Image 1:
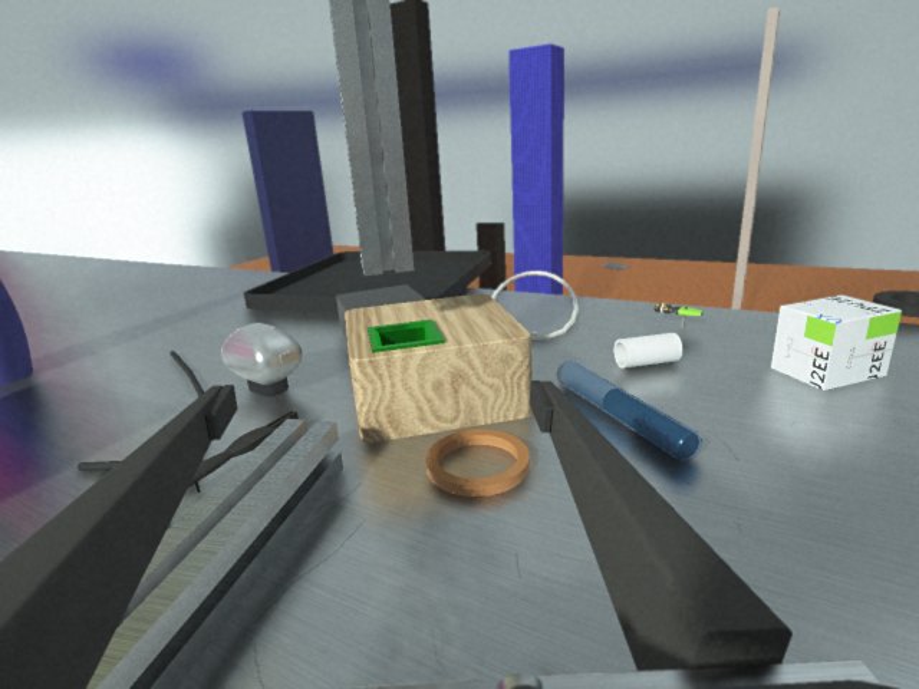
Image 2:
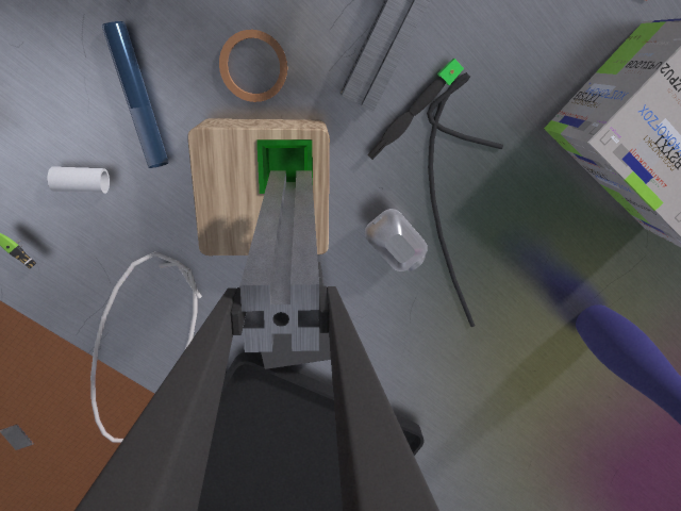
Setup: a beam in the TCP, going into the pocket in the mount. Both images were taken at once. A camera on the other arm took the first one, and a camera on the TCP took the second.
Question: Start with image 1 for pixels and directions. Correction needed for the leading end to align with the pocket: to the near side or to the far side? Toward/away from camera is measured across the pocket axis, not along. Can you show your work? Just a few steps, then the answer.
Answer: Image 1: leading end at (387, 268), pocket at (404, 333)
Image 2: leading end at (291, 190), pocket at (285, 167)
Let g be the gap along the axis, d the offset away from image 1's camera, and s the offset to the right in image 1
s ≈ -4.3 mm
In image 1 it looks 27.7 mm out along the axis: 0.95 g + 0.32 d = 27.7
In image 2 it looks 10.7 mm out along the axis: 0.22 g + 0.97 d + 0.09 s = 10.7
Solving: g = 27.4 mm, d = 5.2 mm
=> Near side
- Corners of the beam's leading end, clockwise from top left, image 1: (361, 266), (407, 261), (414, 270), (364, 276)
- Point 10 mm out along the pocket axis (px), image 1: (401, 310)
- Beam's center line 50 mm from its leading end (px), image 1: (373, 140)
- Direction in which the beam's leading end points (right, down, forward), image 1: [0.07, 0.93, 0.35]
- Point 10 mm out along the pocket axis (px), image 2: (284, 171)
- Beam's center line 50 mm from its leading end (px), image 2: (288, 223)
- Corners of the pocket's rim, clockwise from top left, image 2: (265, 148), (304, 148), (304, 185), (267, 185)
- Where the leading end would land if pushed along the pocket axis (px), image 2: (292, 177)
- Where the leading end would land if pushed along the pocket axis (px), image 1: (393, 330)
